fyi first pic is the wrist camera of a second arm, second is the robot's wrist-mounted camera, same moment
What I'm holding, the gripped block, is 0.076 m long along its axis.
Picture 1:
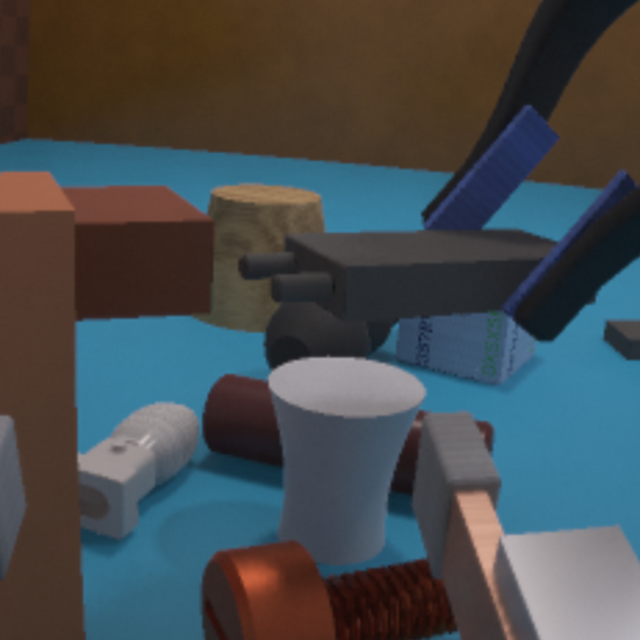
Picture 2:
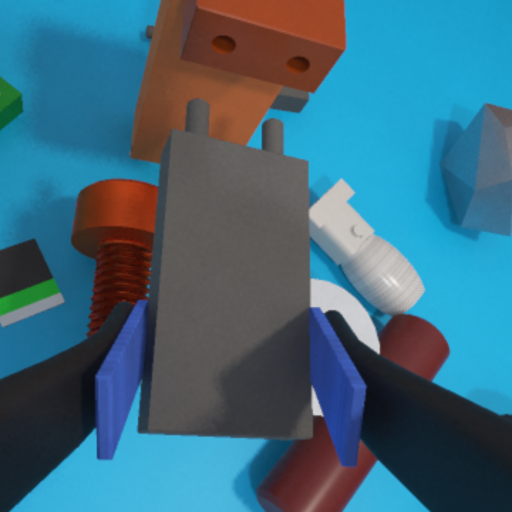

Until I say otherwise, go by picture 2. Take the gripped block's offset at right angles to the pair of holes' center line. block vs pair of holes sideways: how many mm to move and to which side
5.7 mm, right
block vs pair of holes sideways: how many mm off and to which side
5.7 mm, left
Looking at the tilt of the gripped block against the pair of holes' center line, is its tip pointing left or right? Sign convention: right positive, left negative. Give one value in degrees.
0
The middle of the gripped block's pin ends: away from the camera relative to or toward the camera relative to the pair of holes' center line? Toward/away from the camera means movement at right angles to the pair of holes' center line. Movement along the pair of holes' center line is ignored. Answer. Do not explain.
Away
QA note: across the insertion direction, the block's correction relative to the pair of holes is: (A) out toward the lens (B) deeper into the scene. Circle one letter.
A
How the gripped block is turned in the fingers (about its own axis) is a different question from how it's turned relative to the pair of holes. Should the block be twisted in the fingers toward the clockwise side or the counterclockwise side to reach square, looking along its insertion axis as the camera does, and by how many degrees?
the counterclockwise side, 18 degrees
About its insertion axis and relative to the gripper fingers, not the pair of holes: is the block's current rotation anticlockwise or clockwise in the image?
clockwise
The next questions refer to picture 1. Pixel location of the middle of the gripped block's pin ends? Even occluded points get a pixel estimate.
[256, 277]
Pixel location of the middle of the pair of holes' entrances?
[187, 244]
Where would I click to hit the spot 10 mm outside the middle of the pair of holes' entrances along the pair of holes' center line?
[235, 242]
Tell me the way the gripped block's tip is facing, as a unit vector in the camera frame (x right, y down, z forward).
[-0.95, 0.03, -0.31]
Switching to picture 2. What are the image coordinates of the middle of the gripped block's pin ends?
[236, 114]
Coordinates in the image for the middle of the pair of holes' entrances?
[261, 55]
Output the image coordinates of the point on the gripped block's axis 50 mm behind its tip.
[229, 311]
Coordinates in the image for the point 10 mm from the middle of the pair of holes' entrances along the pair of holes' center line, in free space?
[261, 89]
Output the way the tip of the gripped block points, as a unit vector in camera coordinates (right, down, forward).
[0.03, -0.95, 0.32]
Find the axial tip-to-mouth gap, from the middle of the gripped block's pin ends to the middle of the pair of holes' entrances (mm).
13.6 mm
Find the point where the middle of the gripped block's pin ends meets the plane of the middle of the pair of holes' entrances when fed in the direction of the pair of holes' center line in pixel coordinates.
[238, 68]
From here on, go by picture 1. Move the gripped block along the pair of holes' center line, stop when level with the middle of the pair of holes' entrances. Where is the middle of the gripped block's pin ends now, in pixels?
[191, 280]
